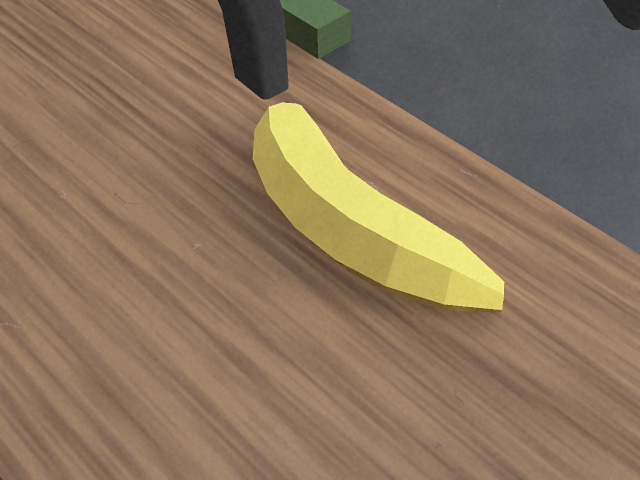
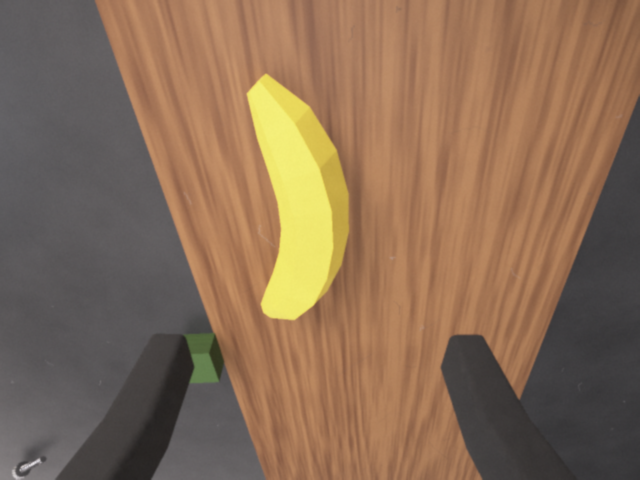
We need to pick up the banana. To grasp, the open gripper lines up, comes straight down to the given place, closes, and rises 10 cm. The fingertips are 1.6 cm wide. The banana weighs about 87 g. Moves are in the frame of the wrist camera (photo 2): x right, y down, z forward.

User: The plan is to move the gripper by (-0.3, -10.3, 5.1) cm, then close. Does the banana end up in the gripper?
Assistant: No

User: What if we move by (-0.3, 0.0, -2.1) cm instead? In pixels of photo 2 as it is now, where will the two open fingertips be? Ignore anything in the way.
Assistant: (142, 381) and (460, 382)

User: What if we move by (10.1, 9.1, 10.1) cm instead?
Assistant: (436, 461) and (565, 461)
